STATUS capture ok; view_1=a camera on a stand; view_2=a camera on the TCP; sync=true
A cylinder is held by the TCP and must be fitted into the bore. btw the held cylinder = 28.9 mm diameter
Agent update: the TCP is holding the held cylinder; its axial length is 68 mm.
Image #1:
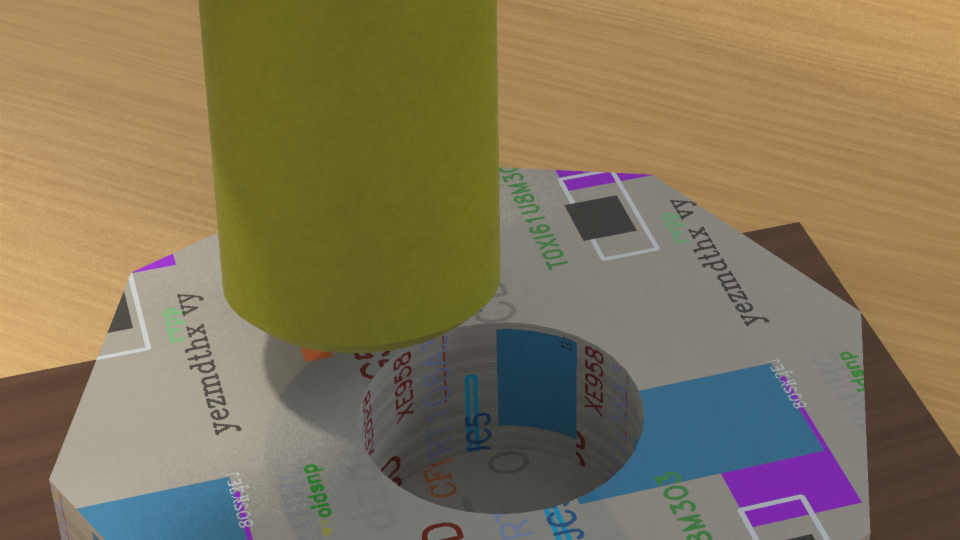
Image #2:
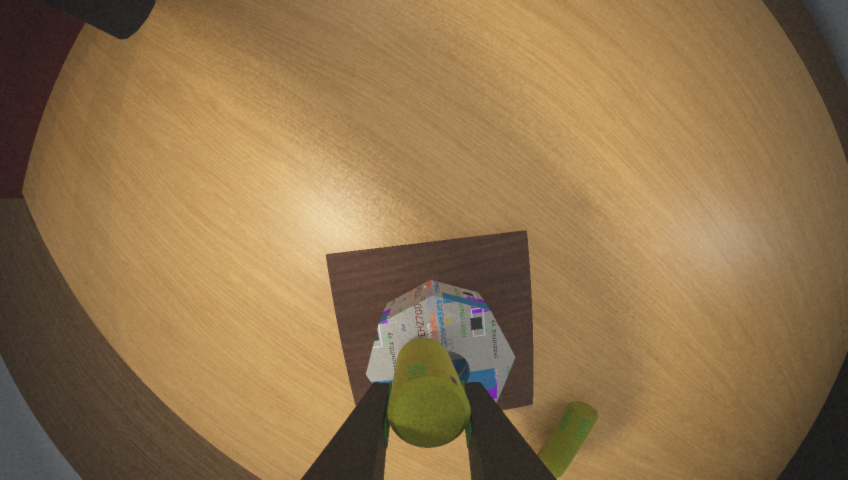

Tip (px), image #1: x=362, y=293
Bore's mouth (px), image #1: x=501, y=413
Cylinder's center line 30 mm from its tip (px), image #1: x=349, y=23
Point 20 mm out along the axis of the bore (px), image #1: x=497, y=260
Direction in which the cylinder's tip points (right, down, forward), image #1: [0.02, 0.88, 0.47]
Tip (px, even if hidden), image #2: x=423, y=362
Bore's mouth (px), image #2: x=444, y=373
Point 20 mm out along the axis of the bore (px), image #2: x=447, y=391
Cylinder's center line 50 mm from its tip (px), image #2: x=427, y=397
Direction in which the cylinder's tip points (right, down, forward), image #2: [-0.03, 0.09, 1.00]
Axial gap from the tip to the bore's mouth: 8.4 mm
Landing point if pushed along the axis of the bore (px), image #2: x=423, y=355
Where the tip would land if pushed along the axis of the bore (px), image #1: x=367, y=354
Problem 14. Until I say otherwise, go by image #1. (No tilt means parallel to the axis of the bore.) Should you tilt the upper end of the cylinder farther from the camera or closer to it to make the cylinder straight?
closer
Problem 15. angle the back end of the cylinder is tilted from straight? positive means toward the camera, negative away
-10°
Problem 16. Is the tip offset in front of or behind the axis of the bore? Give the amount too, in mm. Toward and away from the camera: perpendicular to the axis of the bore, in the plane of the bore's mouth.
Behind, 10.4 mm
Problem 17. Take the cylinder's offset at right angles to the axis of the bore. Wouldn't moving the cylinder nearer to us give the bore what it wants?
Yes
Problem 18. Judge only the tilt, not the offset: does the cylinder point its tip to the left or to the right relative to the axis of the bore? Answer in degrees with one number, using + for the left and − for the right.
1
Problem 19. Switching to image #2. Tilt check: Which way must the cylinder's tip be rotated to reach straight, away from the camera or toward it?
The tip must be rotated 10° toward the camera.
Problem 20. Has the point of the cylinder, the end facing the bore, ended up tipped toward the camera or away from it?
Away from it
